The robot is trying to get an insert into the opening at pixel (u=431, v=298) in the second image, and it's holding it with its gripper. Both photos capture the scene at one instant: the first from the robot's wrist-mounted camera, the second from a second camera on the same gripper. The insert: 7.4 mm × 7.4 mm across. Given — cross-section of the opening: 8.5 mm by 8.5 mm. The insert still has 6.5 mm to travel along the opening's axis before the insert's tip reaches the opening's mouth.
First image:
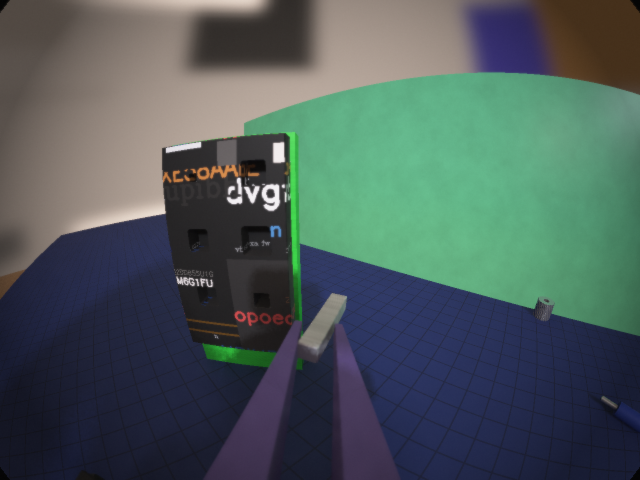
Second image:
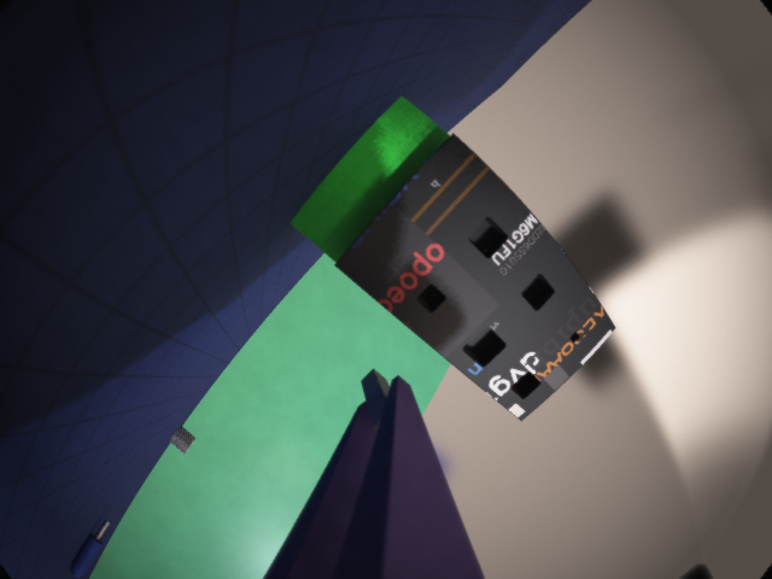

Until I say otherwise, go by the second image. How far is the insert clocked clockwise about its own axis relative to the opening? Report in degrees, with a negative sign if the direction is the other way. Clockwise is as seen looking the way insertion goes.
4
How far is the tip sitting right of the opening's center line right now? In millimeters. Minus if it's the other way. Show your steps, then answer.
Tip at (373, 380), opening at (431, 298)
Gap along the axis ≈ 6.5 mm
Pushed straight in, it lands at (374, 371)
Its miss has a component of 59.0 px left
Scale that way ≈ 2.57 px/mm
Offset = 59.0 / 2.57 = 23.0 mm
Answer: -23.0
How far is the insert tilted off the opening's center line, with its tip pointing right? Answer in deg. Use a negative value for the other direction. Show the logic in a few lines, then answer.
Tip at (373, 380)
20 mm back along its center line: (381, 400)
If it were straight, that would be at (369, 412)
The difference has a component of 12.6 px right
At about 3.01 px/mm, that's 12.6 / 3.01 = 4.2 mm
Its back end leans asin(4.2 / 20) = 12° that way, so its tip points left
Answer: -12
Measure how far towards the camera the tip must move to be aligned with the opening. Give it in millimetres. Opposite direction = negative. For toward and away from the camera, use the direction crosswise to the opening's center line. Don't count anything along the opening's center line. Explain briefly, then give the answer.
The second image: tip at (373, 380), opening at (431, 298)
The first image: tip at (338, 301), opening at (261, 300)
Let g be the gap along the axis, d the offset away from the second image's camera, and s the offset to the right in the second image
s ≈ -23.0 mm
In the second image it looks 22.5 mm out along the axis: 0.32 g + 0.9 d + 0.31 s = 22.5
In the first image it looks -15.1 mm out along the axis: 0.55 g - 0.79 d - 0.25 s = -15.1
Solving: g = 6.2 mm, d = 30.7 mm
Answer: 30.7
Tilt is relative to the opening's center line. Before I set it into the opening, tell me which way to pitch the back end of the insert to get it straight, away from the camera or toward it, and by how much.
Away from the camera by 13°
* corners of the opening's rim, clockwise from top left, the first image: (252, 292), (269, 293), (270, 308), (254, 307)
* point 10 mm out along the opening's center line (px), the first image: (256, 311)
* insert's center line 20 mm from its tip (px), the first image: (324, 325)
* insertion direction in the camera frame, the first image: [0.04, -0.27, 0.96]
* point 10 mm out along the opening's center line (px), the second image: (434, 307)
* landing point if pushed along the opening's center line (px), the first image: (338, 294)
